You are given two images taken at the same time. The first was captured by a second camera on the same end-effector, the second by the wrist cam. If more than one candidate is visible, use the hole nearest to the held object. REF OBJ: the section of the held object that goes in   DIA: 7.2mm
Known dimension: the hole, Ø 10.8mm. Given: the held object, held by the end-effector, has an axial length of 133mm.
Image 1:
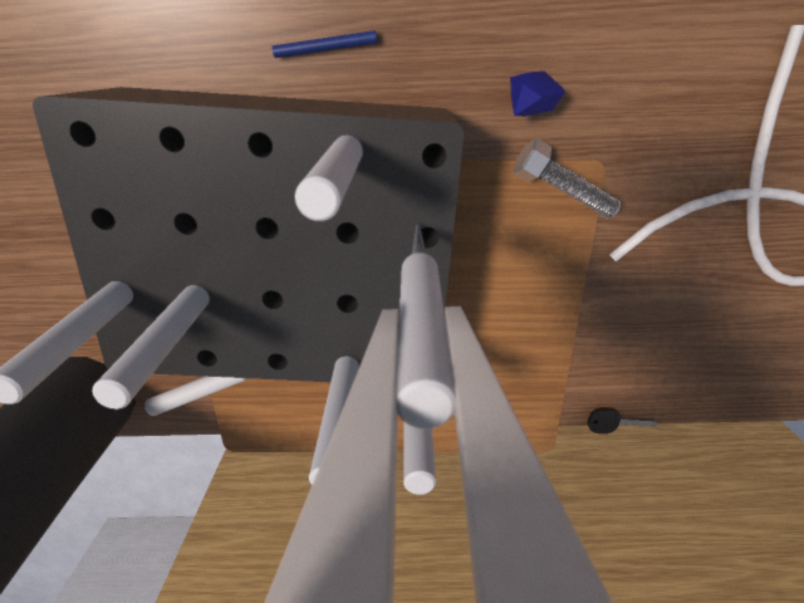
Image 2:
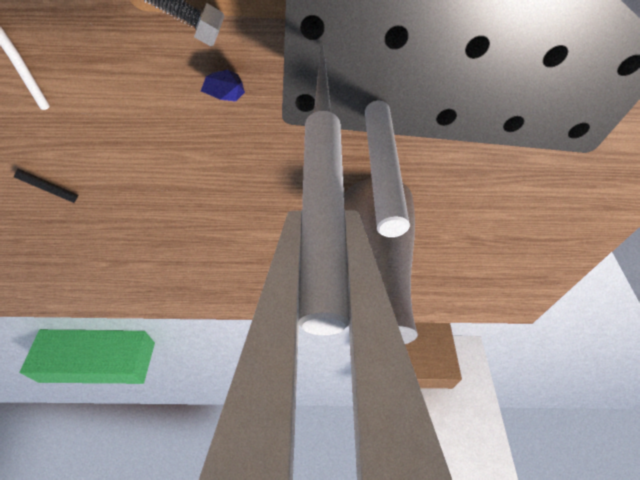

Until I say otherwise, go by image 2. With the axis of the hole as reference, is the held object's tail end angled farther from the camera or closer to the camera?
farther
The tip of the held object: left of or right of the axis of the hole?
right
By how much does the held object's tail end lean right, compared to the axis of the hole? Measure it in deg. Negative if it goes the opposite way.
0
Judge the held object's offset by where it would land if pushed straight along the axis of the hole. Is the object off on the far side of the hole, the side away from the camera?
Yes
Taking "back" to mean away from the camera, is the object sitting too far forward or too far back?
too far back
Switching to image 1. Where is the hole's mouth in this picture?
[427, 237]
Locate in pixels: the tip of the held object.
[417, 225]
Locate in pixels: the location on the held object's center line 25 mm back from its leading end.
[418, 243]
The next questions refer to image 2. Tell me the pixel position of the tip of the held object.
[322, 46]
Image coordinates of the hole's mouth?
[312, 27]
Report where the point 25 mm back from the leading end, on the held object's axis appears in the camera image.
[322, 79]
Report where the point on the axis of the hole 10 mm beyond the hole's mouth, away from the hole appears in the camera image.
[312, 39]
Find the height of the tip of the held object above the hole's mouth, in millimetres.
2
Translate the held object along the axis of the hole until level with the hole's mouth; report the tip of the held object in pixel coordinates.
[322, 43]
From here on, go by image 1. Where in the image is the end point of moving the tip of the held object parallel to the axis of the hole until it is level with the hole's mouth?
[417, 223]
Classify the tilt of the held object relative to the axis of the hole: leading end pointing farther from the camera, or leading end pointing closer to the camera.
farther
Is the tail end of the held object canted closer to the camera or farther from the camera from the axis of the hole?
closer
